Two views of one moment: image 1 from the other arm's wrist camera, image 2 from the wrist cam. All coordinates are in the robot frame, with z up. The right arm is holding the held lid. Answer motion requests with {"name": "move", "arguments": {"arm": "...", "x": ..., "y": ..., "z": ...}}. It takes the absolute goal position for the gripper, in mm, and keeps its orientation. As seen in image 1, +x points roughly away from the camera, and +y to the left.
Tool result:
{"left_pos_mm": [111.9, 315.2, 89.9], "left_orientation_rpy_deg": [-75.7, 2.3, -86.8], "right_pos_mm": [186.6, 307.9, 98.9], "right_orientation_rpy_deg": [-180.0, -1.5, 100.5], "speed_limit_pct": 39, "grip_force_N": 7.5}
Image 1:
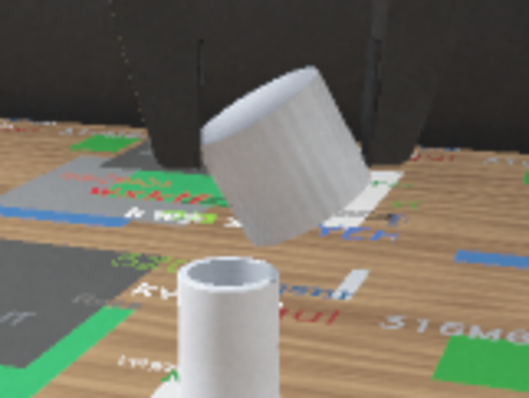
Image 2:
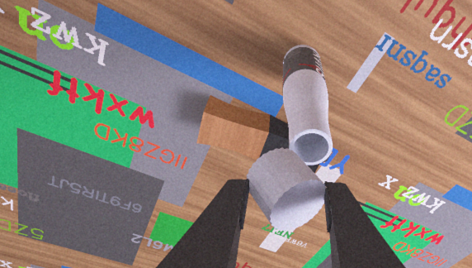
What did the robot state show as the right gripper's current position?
[186.6, 307.9, 98.9]
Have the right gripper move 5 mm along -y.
{"name": "move", "arguments": {"arm": "right", "x": 186.6, "y": 302.9, "z": 98.9}}
